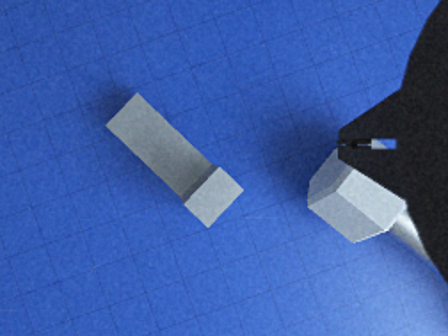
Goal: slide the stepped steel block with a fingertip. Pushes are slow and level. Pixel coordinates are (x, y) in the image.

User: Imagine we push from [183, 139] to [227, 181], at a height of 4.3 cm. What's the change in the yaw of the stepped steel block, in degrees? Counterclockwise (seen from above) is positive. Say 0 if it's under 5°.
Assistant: -14
